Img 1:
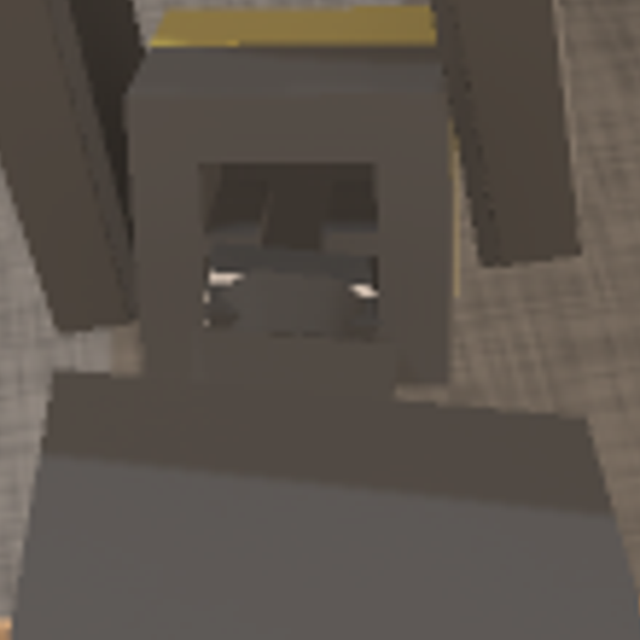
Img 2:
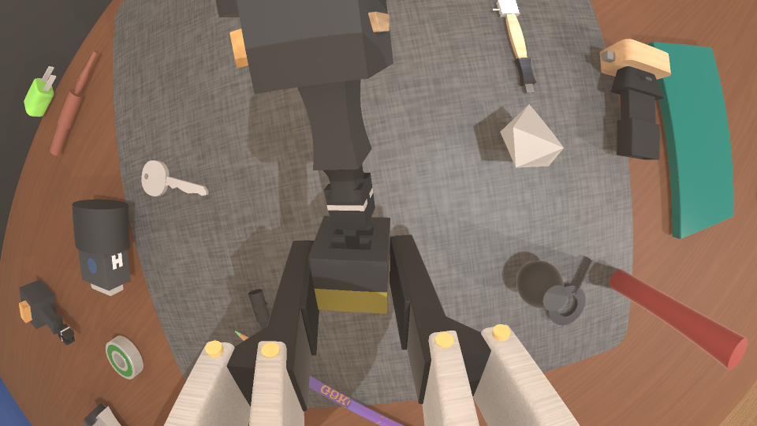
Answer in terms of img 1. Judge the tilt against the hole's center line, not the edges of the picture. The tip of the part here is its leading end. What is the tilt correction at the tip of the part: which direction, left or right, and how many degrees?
Right, 6°
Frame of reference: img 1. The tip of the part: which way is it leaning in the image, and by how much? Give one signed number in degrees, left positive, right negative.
6°
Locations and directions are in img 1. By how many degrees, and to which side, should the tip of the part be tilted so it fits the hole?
6° to the right
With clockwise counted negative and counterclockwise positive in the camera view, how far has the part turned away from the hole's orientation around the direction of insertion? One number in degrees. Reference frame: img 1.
-9°
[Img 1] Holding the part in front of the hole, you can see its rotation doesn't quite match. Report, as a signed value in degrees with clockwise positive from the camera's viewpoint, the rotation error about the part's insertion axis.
+9 degrees
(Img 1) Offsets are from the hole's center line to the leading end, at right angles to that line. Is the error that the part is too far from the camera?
Yes
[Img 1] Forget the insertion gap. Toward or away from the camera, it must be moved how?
Toward the camera
